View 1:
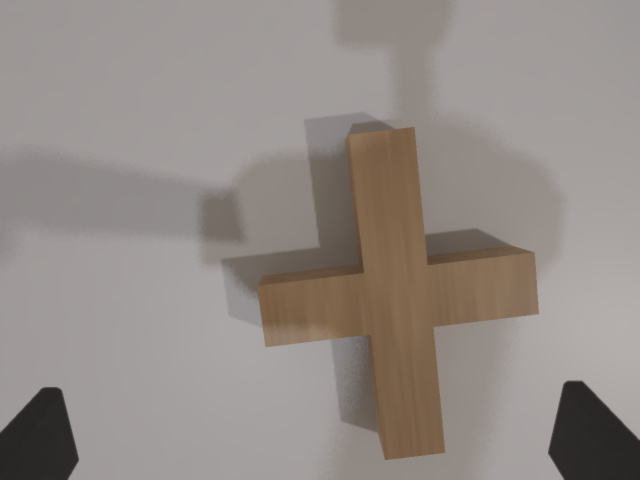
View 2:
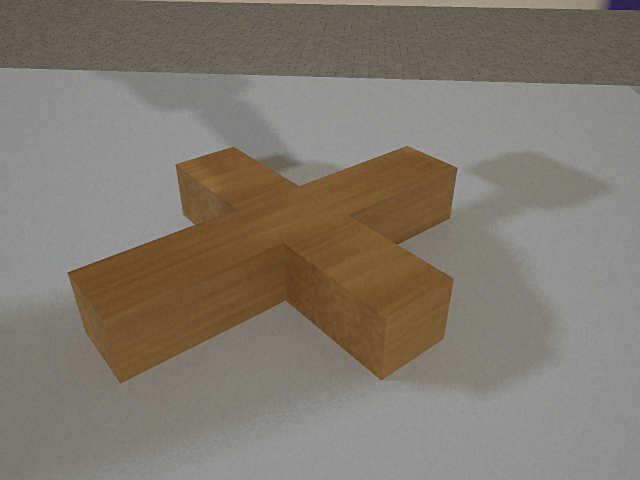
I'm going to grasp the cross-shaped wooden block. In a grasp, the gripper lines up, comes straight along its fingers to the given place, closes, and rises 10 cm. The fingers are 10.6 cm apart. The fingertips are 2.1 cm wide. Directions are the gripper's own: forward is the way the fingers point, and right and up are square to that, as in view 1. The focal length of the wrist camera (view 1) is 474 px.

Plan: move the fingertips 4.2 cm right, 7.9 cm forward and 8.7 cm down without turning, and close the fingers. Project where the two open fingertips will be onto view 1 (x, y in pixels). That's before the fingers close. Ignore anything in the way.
[289, 449] and [529, 445]

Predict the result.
It's held firmly, and lifts cleanly.

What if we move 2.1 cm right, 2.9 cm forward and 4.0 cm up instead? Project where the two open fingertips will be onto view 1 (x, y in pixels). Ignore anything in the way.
[180, 210] and [611, 207]
